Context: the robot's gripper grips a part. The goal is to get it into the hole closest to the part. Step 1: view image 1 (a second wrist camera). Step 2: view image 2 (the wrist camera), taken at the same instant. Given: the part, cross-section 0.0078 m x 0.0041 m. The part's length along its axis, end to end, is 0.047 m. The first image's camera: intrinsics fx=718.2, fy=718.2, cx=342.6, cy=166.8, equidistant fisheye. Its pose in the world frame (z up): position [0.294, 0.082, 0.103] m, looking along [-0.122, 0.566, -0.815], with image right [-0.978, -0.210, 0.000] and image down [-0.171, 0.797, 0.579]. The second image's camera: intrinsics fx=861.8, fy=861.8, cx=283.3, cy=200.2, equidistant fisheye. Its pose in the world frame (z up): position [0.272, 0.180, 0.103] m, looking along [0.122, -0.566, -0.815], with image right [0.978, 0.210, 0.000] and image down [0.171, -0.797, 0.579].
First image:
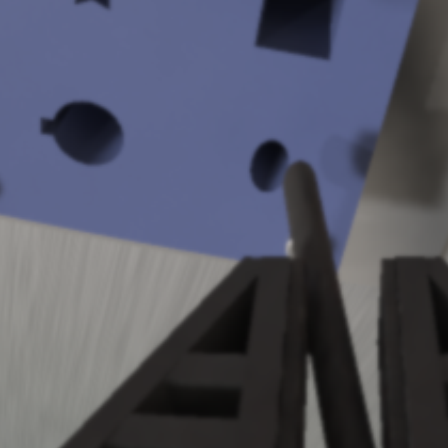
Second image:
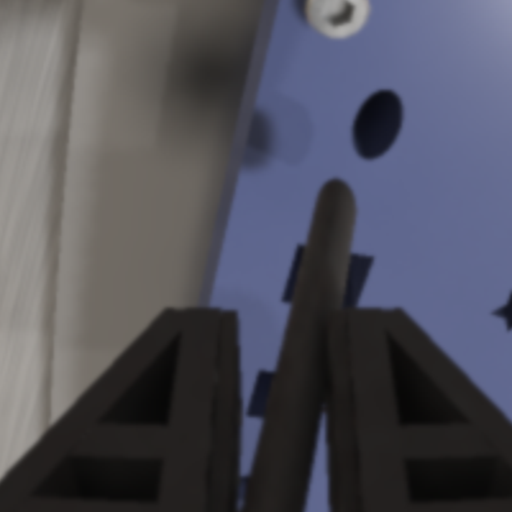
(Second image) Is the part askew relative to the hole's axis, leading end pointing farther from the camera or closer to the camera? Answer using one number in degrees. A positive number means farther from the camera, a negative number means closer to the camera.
4
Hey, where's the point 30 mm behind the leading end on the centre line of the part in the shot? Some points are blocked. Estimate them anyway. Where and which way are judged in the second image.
(288, 442)
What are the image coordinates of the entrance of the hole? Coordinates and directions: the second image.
(377, 125)
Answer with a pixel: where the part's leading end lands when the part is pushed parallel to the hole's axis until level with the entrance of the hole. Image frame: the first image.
(303, 141)
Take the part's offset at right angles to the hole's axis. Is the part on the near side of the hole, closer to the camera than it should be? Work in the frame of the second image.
No
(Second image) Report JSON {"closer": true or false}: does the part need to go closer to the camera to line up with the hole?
{"closer": true}
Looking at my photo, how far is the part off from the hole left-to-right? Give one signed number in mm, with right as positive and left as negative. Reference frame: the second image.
-5.2 mm
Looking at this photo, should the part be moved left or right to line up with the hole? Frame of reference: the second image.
It should be moved right.
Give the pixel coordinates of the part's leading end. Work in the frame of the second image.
(336, 209)
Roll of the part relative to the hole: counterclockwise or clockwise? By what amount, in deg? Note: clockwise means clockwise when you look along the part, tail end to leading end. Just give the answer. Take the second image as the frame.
counterclockwise, 12°
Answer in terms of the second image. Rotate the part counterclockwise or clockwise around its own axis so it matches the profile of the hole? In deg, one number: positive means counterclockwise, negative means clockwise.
-12
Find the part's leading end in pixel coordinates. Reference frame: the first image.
(299, 184)
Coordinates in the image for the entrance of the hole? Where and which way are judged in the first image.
(269, 166)
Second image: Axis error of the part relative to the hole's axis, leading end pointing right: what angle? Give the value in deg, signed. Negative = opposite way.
9
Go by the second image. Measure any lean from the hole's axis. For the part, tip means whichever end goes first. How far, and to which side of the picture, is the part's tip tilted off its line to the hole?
9° to the right
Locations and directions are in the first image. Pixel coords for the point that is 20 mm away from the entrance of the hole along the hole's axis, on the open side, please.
(254, 271)
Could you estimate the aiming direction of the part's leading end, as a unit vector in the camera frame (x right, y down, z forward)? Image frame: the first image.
[-0.16, -0.60, 0.78]
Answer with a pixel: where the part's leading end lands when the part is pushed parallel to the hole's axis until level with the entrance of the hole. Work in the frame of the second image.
(331, 158)
